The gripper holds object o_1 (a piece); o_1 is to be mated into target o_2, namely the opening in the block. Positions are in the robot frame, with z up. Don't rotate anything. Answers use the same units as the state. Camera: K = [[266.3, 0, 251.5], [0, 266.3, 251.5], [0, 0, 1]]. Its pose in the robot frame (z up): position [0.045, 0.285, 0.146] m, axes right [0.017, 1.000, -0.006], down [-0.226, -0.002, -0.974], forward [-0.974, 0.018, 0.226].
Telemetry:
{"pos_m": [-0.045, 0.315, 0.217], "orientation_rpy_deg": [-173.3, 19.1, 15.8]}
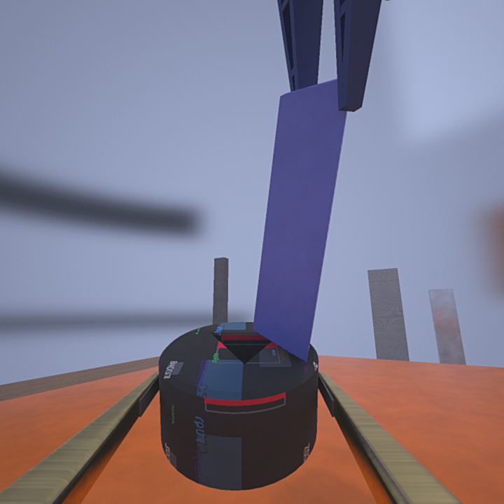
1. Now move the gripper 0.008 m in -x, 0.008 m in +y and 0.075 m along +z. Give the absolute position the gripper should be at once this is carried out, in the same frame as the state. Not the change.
[-0.053, 0.323, 0.292]

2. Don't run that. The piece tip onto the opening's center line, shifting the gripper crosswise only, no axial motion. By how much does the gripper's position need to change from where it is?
[-0.006, -0.021, 0.002]
